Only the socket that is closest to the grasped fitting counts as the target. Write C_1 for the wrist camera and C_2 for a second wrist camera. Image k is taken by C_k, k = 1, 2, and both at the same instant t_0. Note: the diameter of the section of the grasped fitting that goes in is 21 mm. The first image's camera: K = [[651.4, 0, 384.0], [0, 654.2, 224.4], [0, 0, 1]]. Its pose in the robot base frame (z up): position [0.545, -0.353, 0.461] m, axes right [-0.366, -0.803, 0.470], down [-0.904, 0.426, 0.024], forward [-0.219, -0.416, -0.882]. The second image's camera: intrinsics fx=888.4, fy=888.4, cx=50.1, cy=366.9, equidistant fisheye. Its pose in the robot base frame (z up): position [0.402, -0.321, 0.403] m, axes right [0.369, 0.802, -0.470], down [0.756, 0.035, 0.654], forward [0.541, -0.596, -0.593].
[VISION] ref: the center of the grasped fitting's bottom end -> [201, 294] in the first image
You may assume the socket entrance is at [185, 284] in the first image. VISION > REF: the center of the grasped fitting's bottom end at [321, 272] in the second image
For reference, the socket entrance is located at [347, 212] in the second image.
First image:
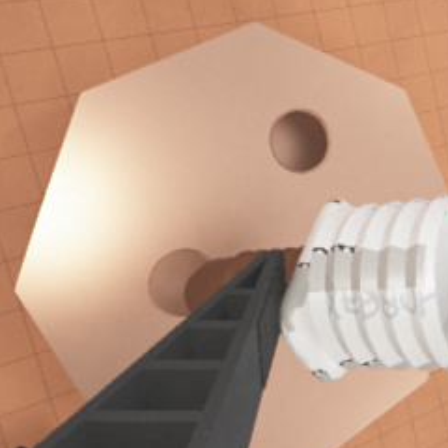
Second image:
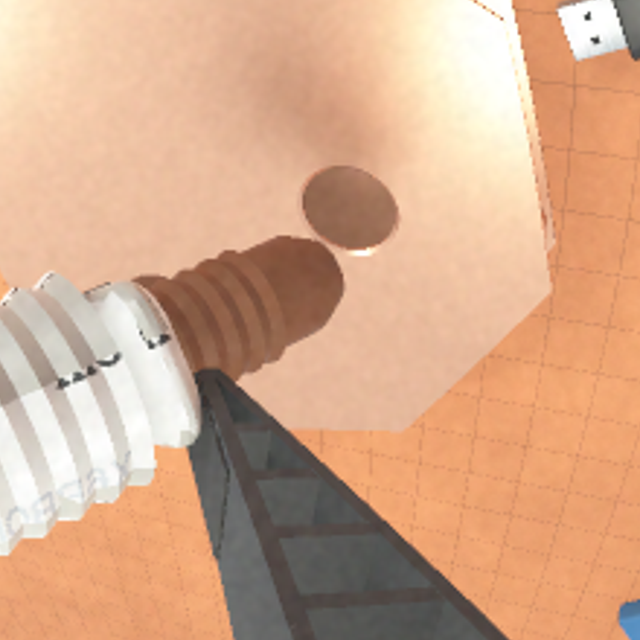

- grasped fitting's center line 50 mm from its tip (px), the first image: [341, 287]
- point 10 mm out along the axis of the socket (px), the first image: [191, 287]
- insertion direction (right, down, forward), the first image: [-0.47, -0.02, 0.88]
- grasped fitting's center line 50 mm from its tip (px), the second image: [112, 371]
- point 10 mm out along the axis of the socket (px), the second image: [337, 236]
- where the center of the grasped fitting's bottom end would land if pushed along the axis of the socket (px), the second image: [348, 210]
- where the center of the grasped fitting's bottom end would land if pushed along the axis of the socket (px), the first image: [185, 285]
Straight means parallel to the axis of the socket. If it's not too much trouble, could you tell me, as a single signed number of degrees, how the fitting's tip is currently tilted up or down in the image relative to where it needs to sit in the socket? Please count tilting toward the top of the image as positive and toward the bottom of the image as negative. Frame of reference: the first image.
-5°
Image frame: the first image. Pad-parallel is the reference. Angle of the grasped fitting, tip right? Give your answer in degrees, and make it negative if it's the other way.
-62
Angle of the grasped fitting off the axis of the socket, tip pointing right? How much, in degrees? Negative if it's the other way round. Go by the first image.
-34
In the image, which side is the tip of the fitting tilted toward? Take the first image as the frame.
Left
